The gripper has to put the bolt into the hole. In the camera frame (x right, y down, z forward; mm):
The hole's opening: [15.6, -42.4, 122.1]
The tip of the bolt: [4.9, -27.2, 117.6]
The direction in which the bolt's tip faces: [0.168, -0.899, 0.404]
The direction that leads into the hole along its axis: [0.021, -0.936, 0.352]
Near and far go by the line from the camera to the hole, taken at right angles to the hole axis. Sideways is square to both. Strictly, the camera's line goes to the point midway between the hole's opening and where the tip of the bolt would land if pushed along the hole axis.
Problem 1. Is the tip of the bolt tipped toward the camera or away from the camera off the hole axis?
away

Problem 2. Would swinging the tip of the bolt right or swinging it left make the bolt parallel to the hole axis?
left

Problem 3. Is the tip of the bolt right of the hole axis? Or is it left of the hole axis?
left

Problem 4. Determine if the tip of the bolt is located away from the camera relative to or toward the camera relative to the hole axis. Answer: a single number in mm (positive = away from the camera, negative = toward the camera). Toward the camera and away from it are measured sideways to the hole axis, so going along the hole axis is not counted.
0.2
